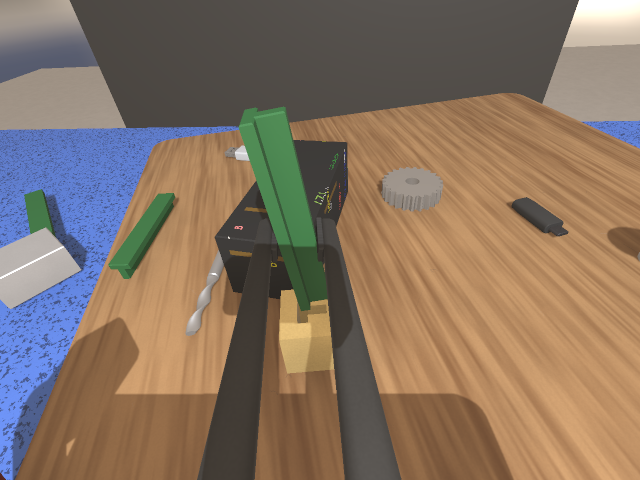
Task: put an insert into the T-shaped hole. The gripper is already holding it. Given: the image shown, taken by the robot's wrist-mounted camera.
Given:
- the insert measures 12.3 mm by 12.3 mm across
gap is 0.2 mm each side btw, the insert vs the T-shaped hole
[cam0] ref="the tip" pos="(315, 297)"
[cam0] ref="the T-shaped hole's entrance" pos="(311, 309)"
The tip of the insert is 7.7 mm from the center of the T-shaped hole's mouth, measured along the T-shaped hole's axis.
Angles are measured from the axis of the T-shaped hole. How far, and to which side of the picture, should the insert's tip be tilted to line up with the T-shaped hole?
6.4° to the left
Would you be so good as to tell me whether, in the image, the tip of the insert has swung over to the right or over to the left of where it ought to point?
It has swung 6.4° over to the right.
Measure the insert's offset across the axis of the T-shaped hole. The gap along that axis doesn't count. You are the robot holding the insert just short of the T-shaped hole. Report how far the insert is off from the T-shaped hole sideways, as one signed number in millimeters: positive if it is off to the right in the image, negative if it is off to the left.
+2 mm
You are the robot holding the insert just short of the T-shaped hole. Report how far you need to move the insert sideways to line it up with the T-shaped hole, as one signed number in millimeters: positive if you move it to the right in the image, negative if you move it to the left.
-2 mm
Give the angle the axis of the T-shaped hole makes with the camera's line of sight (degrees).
38.2 degrees
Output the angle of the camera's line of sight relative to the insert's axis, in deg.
41.0 degrees
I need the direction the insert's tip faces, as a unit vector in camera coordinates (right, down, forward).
[0.17, 0.75, 0.64]
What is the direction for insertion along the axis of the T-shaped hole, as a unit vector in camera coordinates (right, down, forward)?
[0.06, 0.76, 0.65]
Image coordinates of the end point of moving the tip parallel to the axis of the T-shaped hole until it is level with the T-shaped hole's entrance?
(316, 309)
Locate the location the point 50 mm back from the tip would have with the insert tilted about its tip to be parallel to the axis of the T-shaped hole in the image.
(304, 196)
